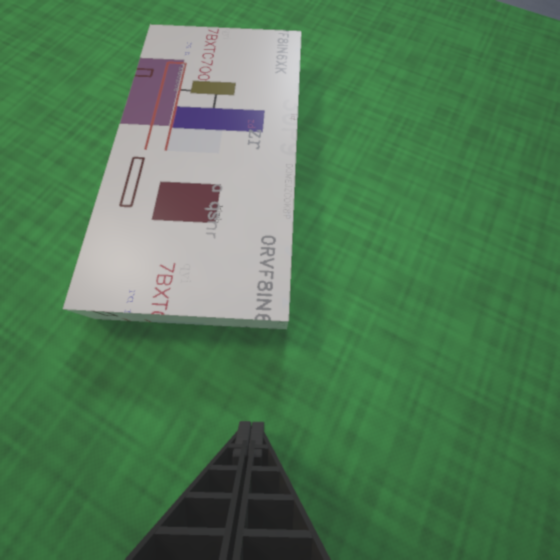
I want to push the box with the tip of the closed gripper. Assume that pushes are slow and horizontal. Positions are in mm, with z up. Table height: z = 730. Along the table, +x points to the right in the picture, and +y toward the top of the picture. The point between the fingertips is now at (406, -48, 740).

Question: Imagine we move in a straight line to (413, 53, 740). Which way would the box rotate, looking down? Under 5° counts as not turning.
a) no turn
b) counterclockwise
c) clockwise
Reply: b
